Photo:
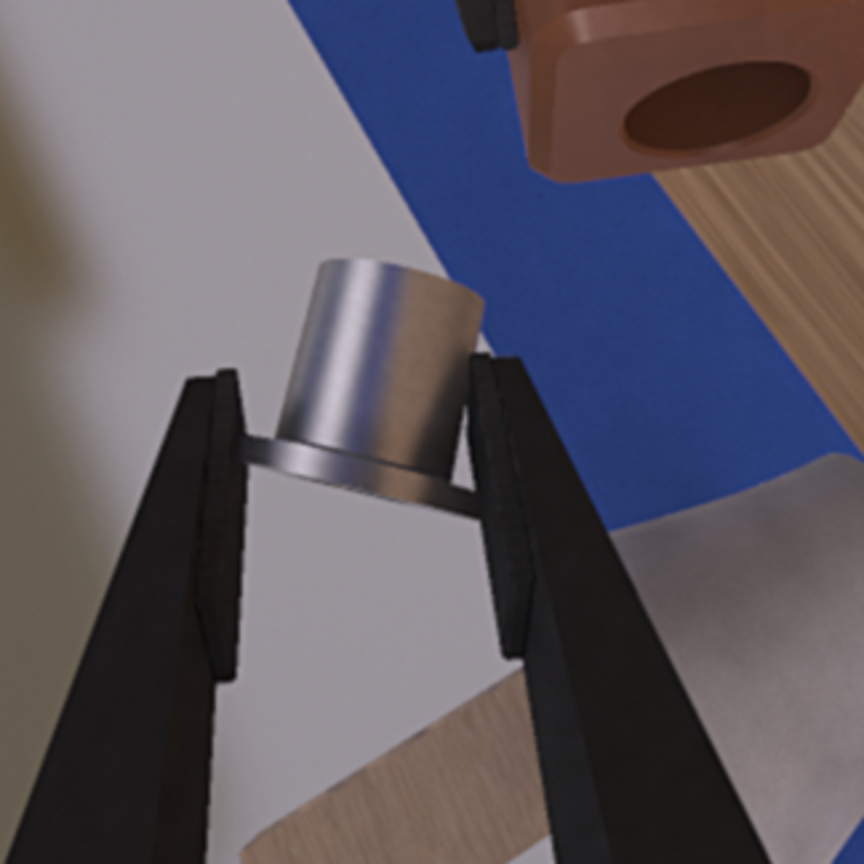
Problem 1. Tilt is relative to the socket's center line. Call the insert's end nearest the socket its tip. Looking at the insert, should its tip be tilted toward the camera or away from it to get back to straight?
away
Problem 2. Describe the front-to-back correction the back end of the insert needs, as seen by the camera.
Leaning toward the camera
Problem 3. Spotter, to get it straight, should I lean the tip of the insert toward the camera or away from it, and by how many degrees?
Away from the camera, 2°
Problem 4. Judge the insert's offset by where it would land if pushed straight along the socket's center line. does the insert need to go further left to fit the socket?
no
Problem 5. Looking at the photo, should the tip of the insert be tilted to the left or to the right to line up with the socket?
To the left.
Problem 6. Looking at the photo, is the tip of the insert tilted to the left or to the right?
To the right.
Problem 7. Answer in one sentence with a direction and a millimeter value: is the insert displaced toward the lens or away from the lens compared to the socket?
It is displaced 5 mm away from the lens.
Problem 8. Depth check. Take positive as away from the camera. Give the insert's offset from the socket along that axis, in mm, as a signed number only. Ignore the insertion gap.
+5
